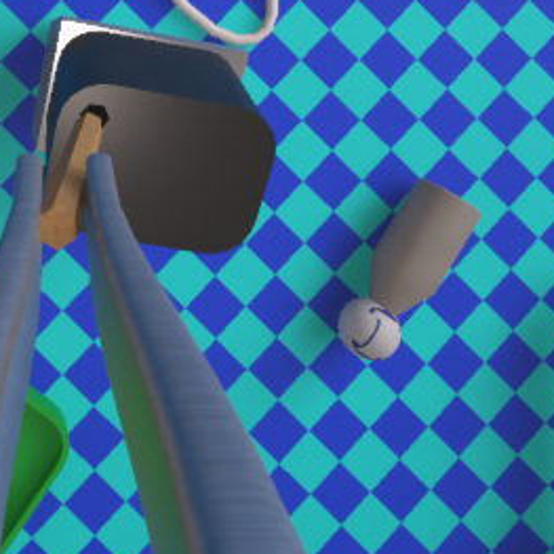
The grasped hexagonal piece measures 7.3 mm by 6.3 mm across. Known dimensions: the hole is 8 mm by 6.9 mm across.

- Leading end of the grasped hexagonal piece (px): x=89, y=125
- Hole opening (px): x=94, y=117
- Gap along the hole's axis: 1 mm
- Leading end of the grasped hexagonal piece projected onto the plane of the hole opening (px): x=88, y=124

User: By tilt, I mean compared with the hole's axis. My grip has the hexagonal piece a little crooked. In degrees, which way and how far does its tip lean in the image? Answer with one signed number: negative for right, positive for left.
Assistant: -5.1°

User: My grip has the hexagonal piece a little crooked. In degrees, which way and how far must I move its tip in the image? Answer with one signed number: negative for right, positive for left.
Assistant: 5.1°

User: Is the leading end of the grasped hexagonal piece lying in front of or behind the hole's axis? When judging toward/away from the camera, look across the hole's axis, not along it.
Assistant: Behind

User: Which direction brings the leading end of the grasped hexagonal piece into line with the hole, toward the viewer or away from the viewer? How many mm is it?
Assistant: 2 mm toward

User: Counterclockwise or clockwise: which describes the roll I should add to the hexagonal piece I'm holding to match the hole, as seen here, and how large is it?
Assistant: Counterclockwise, 11.9°.

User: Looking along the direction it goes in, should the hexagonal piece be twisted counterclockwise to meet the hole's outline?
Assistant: Yes.

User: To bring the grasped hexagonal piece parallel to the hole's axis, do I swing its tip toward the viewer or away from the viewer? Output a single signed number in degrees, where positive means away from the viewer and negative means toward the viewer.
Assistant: -13.0

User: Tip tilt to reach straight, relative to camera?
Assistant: 13.0° toward the camera.
